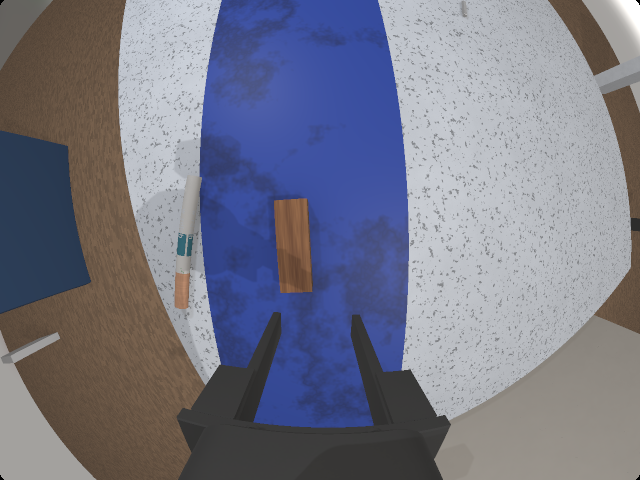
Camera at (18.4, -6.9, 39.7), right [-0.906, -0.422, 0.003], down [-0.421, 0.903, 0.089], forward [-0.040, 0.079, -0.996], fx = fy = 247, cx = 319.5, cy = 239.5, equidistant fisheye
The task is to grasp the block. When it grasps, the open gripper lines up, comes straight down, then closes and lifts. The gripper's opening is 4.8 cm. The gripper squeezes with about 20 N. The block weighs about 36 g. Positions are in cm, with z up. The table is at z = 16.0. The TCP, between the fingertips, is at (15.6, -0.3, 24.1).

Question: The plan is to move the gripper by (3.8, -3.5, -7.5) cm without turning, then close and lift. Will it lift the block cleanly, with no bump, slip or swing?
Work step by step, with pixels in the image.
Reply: Open fingertips: (271, 242) and (321, 244)
Their height above the table: 0.7 cm
Way in: clear.
The fingers overlap it by 1.9 cm from their tips.
Width at the pads: 2.9 cm
Once gripped, the pads press on it head-on.
Weight: about 36 g
Center of mass: (294, 245), 0.1 cm horizontally from the middle of where it's gripped
The pads can hold that.
Answer: Yes

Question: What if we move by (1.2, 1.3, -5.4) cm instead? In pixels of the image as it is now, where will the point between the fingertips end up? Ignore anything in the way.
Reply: (298, 306)

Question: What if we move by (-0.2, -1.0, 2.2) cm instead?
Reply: (326, 328)

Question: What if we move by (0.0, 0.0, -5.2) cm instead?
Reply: (316, 300)

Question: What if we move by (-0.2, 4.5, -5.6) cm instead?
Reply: (299, 339)
